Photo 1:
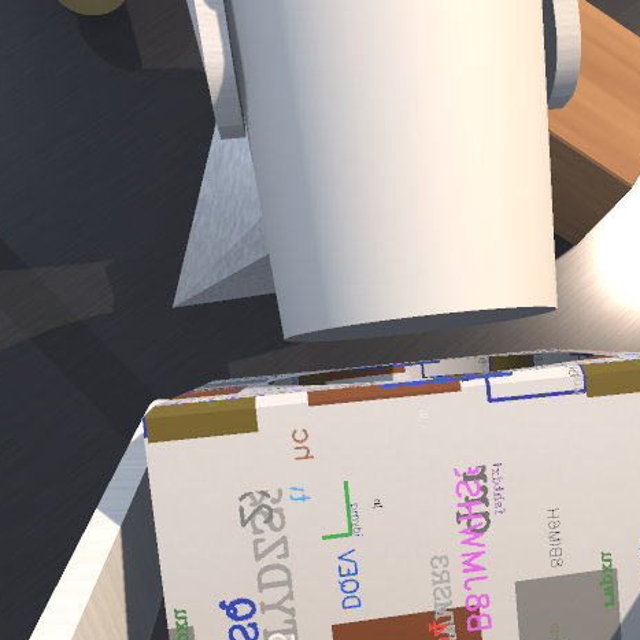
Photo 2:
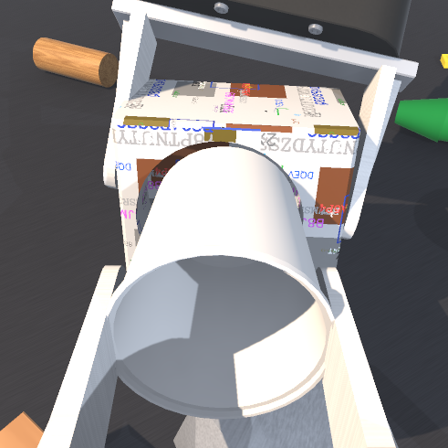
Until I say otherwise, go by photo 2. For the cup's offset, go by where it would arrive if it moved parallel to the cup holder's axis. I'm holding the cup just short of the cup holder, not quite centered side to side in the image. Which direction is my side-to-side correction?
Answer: Leftward.

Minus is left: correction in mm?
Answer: -1.8 mm

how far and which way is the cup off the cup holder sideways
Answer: 1.8 mm right

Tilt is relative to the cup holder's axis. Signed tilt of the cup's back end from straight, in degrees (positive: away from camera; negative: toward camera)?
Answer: +3°

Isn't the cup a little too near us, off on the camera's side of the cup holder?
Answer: Yes

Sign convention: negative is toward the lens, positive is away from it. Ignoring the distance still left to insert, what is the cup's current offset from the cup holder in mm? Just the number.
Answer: -8.7
